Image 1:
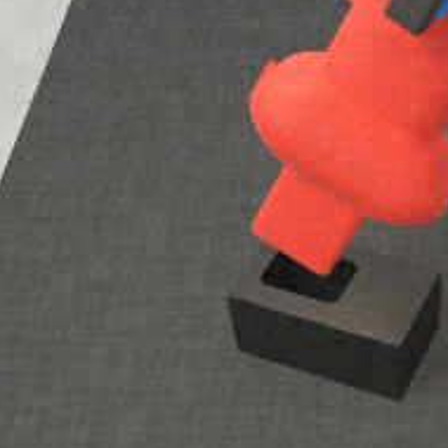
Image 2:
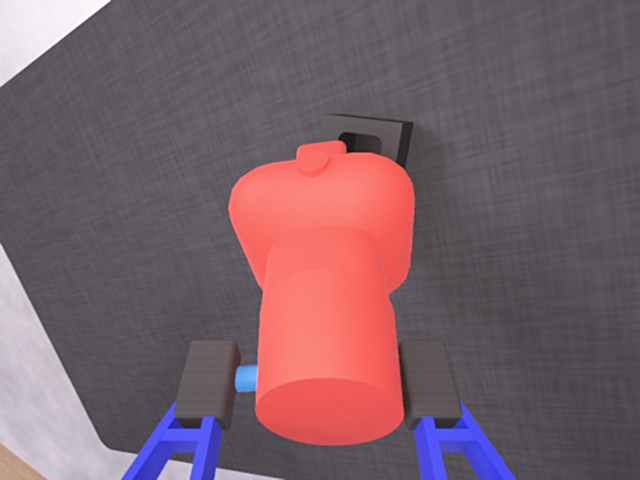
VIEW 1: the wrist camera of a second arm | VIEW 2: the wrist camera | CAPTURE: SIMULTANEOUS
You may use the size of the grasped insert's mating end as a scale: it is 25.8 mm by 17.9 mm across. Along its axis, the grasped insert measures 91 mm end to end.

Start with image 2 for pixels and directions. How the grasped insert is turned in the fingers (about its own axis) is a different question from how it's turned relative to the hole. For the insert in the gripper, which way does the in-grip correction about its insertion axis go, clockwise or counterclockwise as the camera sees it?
clockwise

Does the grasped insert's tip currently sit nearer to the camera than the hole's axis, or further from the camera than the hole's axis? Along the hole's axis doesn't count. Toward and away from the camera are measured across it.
further

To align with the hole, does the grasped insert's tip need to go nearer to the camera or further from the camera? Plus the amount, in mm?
nearer, 6 mm

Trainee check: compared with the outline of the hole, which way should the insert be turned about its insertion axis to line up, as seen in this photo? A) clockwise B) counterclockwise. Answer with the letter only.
A

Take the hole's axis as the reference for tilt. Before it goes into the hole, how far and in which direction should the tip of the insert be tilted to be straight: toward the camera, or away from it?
11° toward the camera

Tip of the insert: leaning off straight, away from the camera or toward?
Away

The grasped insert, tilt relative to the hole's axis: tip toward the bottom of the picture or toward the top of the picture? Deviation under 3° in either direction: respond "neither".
up

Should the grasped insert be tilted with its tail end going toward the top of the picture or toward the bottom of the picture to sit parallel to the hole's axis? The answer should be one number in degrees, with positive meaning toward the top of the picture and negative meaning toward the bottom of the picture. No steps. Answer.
+33
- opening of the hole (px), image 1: (309, 273)
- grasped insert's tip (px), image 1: (294, 243)
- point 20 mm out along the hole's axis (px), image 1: (303, 223)
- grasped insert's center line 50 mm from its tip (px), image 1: (383, 97)
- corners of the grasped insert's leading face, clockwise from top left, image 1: (266, 210), (336, 254), (324, 278), (249, 231)
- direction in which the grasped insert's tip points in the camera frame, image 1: [-0.51, 0.70, 0.51]
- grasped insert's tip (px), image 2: (325, 170)
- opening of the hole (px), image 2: (356, 166)
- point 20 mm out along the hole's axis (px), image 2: (339, 173)
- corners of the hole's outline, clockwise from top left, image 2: (338, 130), (383, 136), (373, 201), (332, 193)
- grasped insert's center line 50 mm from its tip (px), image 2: (327, 270)
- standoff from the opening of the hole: 18 mm
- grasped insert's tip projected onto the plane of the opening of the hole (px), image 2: (341, 165)
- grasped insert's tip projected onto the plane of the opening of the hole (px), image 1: (300, 288)

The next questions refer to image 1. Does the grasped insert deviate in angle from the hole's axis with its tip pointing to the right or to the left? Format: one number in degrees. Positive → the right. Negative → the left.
-34

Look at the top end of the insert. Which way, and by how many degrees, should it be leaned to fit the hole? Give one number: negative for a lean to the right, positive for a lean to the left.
+34°
